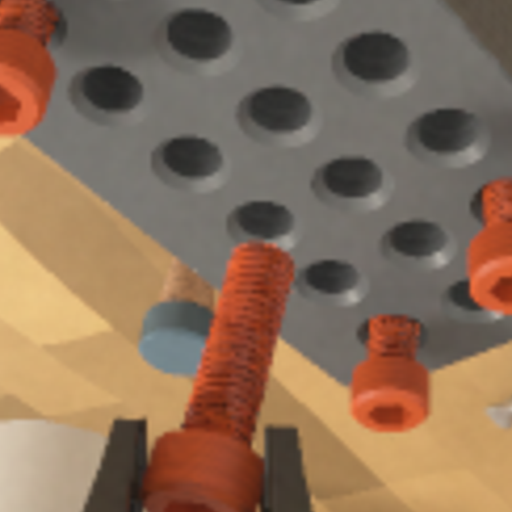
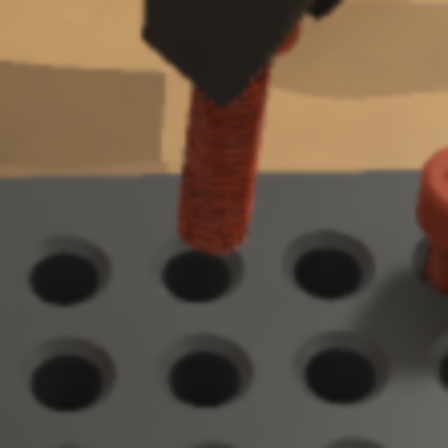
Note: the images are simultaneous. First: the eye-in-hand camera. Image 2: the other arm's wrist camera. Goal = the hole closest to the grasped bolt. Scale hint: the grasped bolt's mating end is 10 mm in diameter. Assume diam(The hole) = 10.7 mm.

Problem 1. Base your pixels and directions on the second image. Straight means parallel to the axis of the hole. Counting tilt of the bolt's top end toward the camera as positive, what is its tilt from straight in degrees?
-6°
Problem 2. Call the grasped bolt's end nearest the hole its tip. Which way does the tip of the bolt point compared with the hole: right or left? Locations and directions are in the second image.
Left
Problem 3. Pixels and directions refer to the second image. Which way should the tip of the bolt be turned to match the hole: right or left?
Right
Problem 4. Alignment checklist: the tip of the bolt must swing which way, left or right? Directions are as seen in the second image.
right
